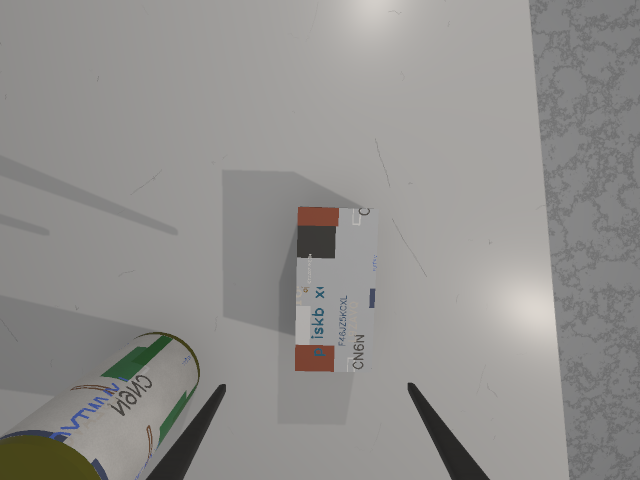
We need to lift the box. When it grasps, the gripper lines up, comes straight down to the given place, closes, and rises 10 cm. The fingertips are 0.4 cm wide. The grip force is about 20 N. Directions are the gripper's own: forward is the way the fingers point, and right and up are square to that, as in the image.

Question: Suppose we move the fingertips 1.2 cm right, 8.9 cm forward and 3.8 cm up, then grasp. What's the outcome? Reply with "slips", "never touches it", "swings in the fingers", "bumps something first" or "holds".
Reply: holds
